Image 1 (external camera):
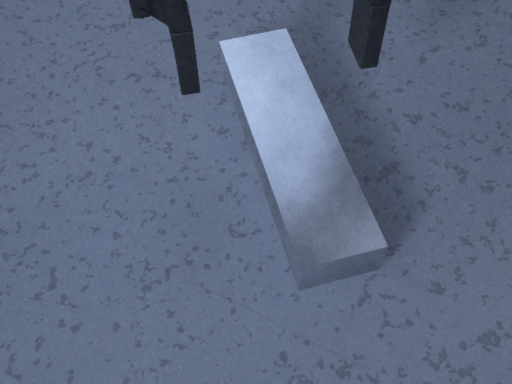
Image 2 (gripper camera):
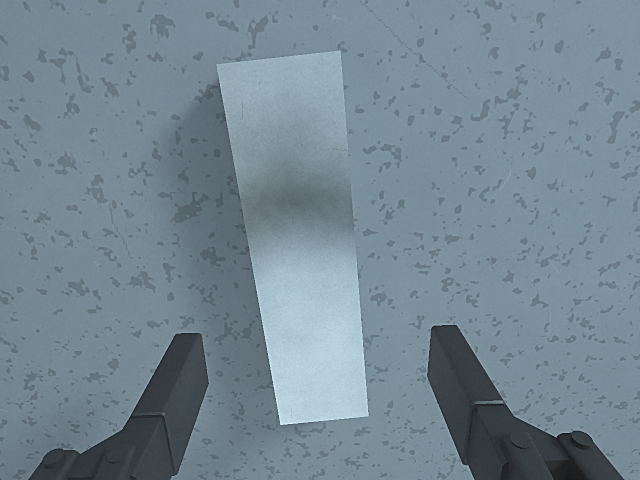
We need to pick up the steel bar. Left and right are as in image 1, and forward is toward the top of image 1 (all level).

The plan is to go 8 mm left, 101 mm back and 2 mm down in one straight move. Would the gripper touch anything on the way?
No.
